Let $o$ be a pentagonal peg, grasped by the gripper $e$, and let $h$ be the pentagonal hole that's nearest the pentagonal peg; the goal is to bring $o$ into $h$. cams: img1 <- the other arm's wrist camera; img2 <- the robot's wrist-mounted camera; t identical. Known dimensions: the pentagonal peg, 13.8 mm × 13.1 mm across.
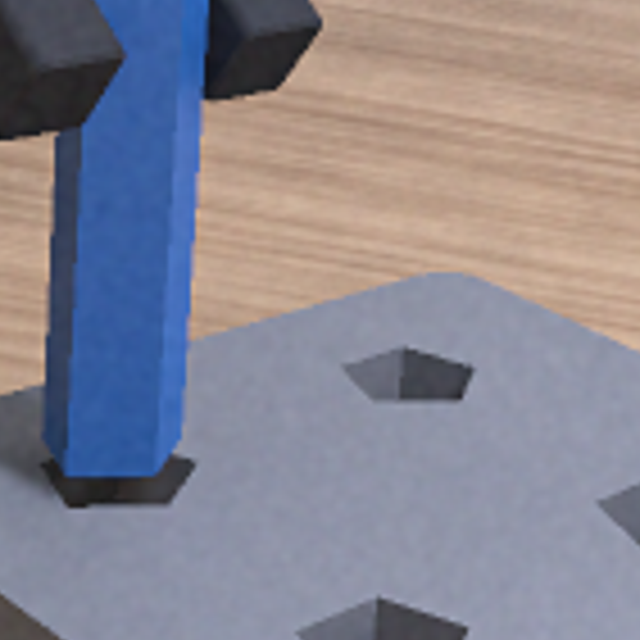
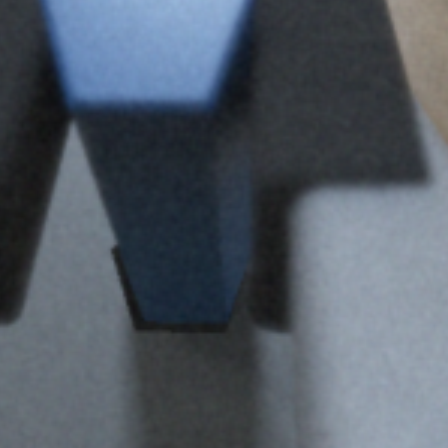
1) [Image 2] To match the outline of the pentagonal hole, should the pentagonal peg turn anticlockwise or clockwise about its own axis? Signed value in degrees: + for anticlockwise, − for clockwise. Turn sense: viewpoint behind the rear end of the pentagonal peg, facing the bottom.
0
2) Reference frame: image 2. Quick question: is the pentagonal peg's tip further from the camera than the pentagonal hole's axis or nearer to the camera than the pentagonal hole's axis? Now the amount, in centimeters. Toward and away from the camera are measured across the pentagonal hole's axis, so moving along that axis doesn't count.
0.06 cm nearer
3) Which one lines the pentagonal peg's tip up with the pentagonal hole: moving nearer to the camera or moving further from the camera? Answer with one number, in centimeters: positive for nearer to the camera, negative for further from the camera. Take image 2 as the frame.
-0.06
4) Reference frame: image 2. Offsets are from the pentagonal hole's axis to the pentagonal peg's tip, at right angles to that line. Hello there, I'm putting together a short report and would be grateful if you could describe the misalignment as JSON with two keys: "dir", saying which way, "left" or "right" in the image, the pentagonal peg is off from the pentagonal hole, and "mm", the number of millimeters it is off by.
{"dir": "right", "mm": 0.6}
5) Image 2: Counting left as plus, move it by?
0.6 mm
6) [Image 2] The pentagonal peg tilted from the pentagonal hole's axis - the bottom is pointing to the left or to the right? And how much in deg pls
0°
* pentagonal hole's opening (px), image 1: (119, 474)
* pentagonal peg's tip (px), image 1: (111, 452)
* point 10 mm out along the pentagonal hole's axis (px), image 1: (124, 384)
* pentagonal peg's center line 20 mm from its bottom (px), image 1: (121, 268)
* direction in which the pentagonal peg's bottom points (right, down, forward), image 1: [-0.12, 0.96, 0.24]
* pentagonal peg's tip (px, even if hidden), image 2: (187, 269)
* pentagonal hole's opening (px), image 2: (181, 272)
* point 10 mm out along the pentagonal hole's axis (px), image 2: (176, 245)
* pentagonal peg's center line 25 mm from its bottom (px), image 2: (172, 190)
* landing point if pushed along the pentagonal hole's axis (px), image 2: (188, 276)
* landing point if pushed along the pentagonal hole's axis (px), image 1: (110, 475)
